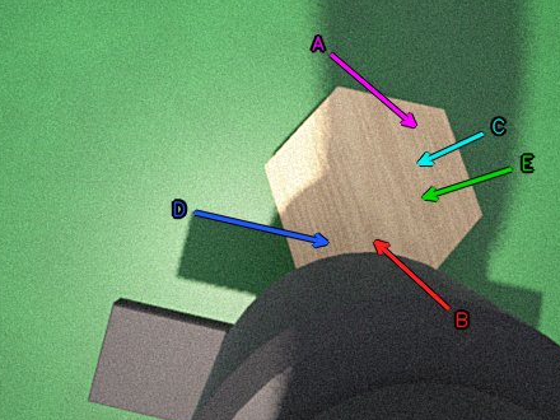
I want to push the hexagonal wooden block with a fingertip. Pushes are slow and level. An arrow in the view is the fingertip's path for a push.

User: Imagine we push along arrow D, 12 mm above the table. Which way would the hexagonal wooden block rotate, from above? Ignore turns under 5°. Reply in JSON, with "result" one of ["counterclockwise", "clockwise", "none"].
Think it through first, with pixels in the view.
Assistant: The push goes from [195, 212] to [325, 242].
In the view, it goes mostly right.
The center of mass is at [366, 189].
The push's line passes below the center of mass.
Pushing right, below the center of mass, turns it counterclockwise.
Answer: {"result": "counterclockwise"}
